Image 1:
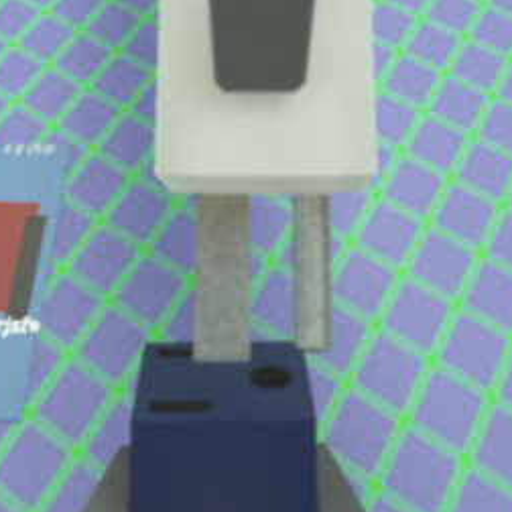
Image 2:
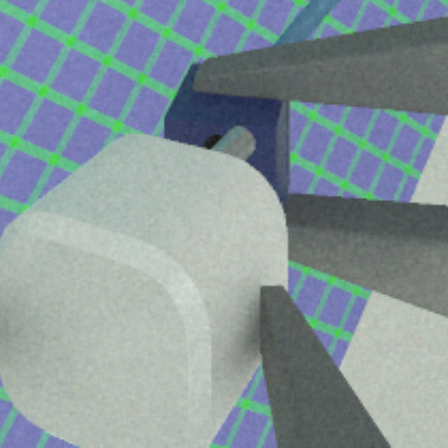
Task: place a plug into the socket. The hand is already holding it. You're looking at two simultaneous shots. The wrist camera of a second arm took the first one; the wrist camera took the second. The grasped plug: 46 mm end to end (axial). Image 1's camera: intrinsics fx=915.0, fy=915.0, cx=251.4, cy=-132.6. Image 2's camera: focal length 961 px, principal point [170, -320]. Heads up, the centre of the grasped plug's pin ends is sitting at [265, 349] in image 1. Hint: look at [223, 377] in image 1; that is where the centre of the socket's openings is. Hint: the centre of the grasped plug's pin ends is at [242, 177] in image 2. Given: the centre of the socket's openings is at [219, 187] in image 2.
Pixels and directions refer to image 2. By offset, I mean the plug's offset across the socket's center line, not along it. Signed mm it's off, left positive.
-3 mm
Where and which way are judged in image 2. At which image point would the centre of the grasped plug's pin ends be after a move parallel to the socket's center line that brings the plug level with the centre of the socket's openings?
[247, 160]
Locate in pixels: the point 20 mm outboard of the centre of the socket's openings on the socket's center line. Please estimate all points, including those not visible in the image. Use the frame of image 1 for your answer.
[224, 214]
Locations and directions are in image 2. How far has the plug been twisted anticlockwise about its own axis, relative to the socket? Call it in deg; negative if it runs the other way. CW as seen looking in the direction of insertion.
0.0
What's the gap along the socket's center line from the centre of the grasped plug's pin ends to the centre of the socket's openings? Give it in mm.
6 mm
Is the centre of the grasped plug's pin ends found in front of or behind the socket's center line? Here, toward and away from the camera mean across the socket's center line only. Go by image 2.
in front
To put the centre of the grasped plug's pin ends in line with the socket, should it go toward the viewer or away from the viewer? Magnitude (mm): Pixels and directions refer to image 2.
6 mm away
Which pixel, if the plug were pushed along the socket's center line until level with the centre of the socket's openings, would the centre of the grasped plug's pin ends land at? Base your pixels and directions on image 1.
[264, 397]
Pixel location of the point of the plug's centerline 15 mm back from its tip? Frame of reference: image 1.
[264, 215]
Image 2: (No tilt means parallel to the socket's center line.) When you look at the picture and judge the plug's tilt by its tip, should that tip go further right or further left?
The tip should go further left.
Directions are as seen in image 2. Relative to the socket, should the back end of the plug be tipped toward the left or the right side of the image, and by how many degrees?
Toward the right side, 14.7 degrees
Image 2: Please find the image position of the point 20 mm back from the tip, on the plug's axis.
[186, 239]
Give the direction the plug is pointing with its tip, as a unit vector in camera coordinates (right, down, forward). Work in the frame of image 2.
[0.46, 0.02, 0.89]
